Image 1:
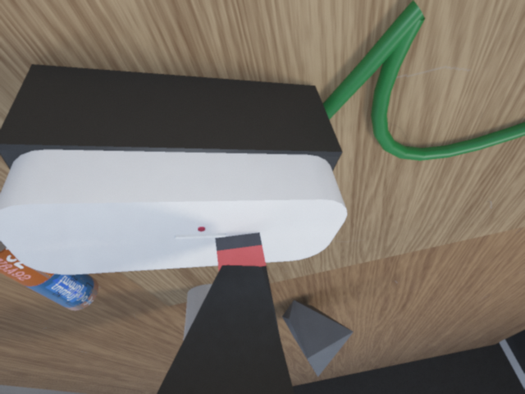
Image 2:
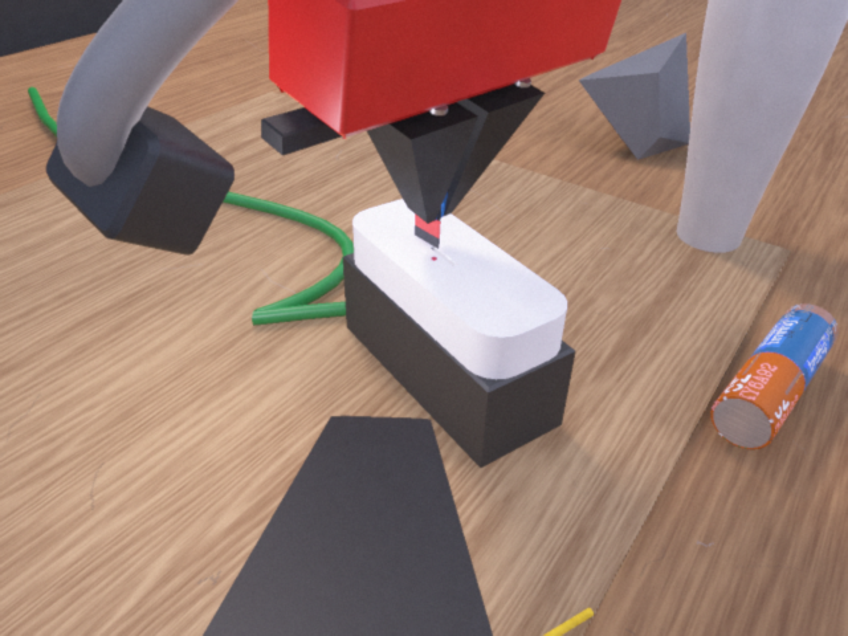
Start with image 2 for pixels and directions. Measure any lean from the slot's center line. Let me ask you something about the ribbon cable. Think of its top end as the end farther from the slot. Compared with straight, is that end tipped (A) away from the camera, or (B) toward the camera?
A
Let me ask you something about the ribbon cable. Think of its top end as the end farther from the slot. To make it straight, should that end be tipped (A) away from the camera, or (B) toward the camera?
B
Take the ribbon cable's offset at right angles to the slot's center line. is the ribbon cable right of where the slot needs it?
no
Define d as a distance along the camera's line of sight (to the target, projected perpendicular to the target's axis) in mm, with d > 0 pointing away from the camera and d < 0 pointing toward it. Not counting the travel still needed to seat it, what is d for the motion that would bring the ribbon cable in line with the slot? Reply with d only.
-8.1
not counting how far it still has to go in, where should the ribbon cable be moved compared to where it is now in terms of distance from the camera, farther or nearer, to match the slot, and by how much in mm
nearer, 8.1 mm
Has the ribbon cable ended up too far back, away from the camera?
Yes
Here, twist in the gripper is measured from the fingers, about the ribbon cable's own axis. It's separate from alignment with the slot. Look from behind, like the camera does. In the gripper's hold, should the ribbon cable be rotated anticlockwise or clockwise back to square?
It should be rotated anticlockwise by 3 degrees.
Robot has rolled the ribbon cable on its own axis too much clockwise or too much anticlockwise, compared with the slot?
anticlockwise
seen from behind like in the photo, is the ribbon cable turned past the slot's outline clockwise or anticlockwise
anticlockwise
